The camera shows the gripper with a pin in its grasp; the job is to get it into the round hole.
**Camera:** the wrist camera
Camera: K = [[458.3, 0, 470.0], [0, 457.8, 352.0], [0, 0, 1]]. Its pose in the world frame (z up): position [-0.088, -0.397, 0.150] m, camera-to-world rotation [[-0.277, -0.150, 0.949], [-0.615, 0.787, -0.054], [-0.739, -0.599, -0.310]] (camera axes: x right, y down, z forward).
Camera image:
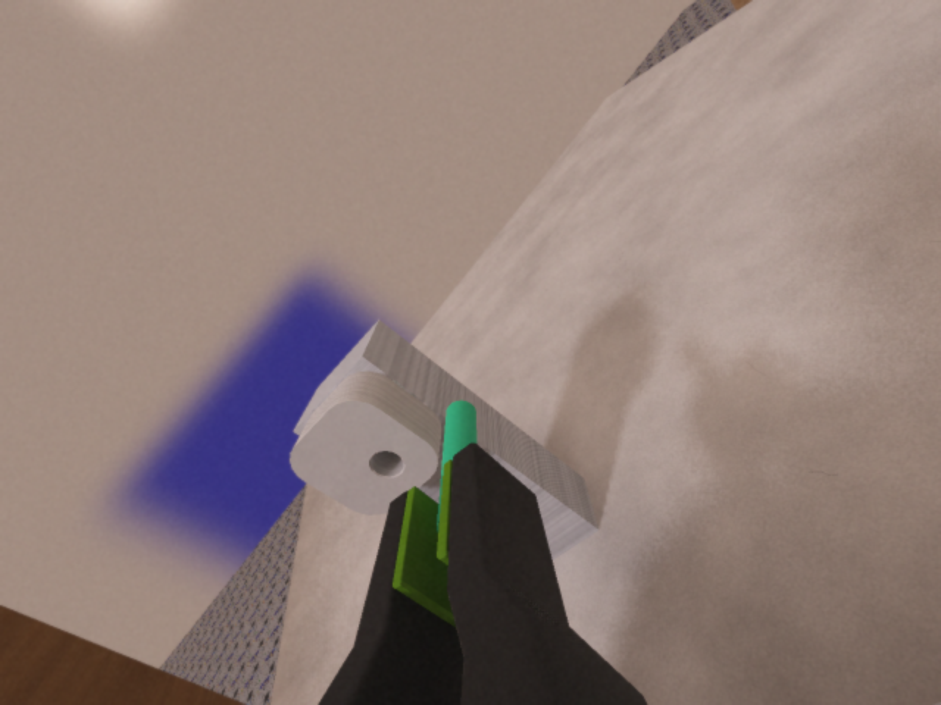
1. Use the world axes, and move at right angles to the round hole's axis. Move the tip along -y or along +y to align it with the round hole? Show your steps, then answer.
Move right ≈ -17.3 mm, along [-0.23, -0.48, -0.85]
Move farther from the camera ≈ 22.7 mm, along [0.36, 0.76, -0.53]
y: -17.3 × -0.48 + 22.7 × 0.76 = 25.6 mm
Final answer: +y
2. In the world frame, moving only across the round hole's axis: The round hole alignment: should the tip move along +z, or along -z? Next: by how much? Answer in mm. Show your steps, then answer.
Move right ≈ -17.3 mm, along [-0.23, -0.48, -0.85]
Move farther from the camera ≈ 22.7 mm, along [0.36, 0.76, -0.53]
z: -17.3 × -0.85 + 22.7 × -0.53 = 2.7 mm
Final answer: +z, 2.7 mm
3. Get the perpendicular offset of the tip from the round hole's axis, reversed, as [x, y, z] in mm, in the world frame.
[12.2, 25.7, 2.5]
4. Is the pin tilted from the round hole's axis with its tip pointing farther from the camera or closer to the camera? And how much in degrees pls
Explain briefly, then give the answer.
Tip at (461, 413)
10 mm back along its center line: (460, 437)
If it were straight, that would be at (459, 438)
The difference has a component of 0.6 px closer to the camera
At about 3.36 px/mm, that's 0.6 / 3.36 = 0.2 mm
Its back end leans asin(0.2 / 10) = 1° that way, so its tip points farther from the camera
Final answer: farther, 1°
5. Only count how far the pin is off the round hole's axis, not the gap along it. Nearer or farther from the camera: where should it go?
farther
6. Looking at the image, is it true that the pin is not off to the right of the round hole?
No
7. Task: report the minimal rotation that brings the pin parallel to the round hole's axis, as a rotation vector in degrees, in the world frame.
[0, 0, -1]
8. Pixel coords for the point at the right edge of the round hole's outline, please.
(403, 467)
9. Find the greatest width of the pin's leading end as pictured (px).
30 px
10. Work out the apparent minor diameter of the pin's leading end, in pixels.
25 px
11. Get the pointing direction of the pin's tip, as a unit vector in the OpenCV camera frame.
[0.00, -0.46, 0.89]
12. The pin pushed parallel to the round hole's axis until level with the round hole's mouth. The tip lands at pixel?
(461, 408)
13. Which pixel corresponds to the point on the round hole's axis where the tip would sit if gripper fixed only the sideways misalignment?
(385, 469)
